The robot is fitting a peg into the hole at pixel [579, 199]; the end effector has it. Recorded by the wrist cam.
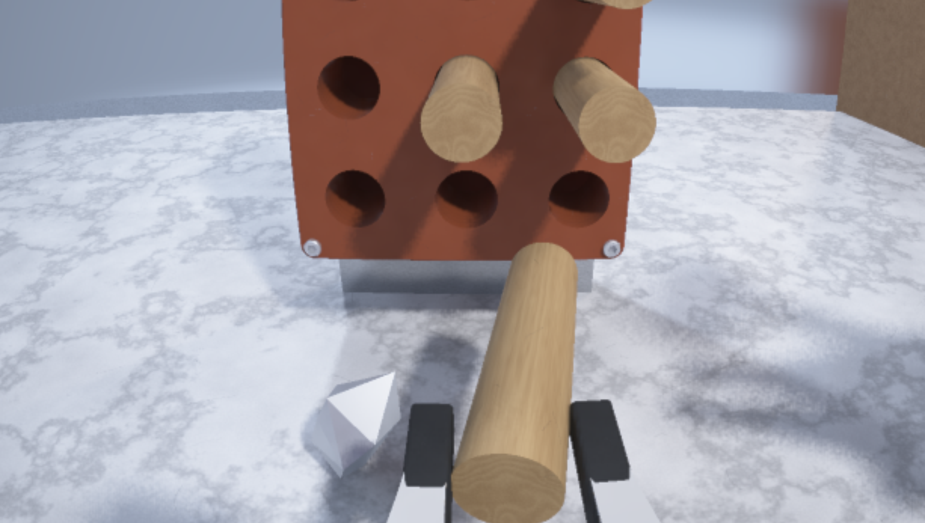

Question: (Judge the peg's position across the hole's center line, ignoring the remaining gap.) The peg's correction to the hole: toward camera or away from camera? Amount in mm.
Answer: Toward camera, 3 mm.
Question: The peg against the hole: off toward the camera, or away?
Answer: away
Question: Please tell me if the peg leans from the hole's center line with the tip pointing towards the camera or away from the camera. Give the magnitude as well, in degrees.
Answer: 4 degrees away
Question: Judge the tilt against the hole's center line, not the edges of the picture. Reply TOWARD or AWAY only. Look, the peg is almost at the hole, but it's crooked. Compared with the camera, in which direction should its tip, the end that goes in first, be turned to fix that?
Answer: TOWARD
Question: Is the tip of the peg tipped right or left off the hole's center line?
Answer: Right
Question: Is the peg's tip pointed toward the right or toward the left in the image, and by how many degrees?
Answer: Toward the right, 9°
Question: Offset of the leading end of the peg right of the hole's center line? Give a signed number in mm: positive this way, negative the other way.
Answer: -19
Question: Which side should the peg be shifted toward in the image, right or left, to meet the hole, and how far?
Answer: Right, 19 mm
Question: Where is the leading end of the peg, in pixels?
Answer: [543, 273]
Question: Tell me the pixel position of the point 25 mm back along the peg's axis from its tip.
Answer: [537, 314]
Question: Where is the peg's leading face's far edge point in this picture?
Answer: [552, 301]
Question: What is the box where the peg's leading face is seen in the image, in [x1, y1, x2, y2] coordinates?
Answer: [509, 242, 577, 302]
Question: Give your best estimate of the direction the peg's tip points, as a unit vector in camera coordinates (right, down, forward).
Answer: [0.10, -0.30, 0.95]
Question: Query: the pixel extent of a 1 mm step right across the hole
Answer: 2.7
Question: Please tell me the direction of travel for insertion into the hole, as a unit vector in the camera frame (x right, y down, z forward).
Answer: [-0.07, -0.32, 0.95]
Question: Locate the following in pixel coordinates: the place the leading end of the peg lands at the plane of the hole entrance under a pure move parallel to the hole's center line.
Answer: [533, 222]
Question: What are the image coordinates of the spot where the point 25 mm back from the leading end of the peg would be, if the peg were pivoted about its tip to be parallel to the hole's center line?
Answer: [552, 315]
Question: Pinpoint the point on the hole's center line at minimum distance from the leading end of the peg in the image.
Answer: [599, 246]
